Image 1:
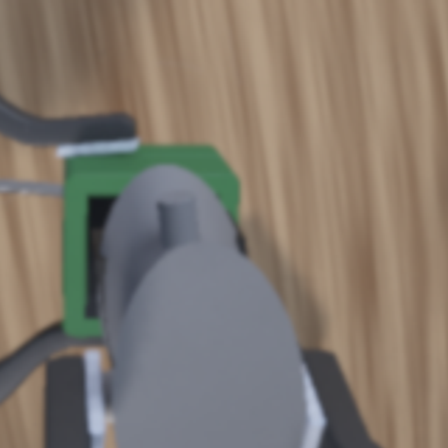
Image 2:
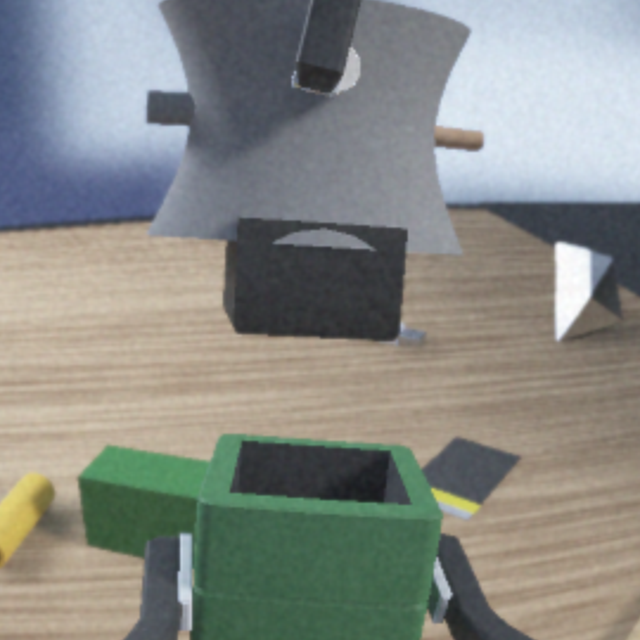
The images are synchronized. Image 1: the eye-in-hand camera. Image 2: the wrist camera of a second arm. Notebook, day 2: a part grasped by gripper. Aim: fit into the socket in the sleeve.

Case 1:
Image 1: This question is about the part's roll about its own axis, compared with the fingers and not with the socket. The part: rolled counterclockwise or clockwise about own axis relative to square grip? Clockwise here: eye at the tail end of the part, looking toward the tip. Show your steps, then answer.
Across its tip, its midline runs from (103,290) to (229,271)
Square in the fingers, that would run from (102,281) to (229,280)
So it's rolled about 9° counterclockwise
Answer: Counterclockwise
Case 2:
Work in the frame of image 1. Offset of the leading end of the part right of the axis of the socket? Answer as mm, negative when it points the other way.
1.4
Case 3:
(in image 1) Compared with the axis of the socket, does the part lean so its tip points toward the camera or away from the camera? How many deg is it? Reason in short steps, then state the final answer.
Tip at (166,281)
30 mm back along its center line: (194,366)
If it were straight, that would be at (194,366)
The difference has a component of 0.0 px toward the camera
At about 6.61 px/mm, that's 0.0 / 6.61 = 0.0 mm
Its tail end leans asin(0.0 / 30) = 0° that way
Answer: 0°
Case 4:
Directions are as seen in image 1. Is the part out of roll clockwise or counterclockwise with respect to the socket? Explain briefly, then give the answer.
Across its tip, its midline runs from (103,290) to (229,271)
Matched to the socket, that would run from (102,281) to (229,280)
So it's rolled about 9° counterclockwise
Answer: Counterclockwise
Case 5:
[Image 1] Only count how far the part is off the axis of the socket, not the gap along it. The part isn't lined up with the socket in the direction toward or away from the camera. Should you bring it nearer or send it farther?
Farther
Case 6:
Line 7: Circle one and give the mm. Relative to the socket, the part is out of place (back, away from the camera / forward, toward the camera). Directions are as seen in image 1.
Forward, toward the camera, 3.7 mm
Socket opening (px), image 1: (151,258)
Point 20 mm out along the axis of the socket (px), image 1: (164,300)
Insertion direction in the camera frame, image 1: [0.00, -0.20, 0.98]
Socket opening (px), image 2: (318,469)
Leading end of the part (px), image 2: (303,326)
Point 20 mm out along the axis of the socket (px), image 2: (330,335)
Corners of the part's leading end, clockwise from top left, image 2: (225,313), (357,319), (393,341), (236,334)
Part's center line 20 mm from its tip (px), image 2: (312,184)
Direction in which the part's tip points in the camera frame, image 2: [-0.05, 0.99, 0.15]
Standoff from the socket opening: 21.0 mm
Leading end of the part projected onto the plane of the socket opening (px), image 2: (292,467)
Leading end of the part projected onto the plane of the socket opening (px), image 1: (152,238)
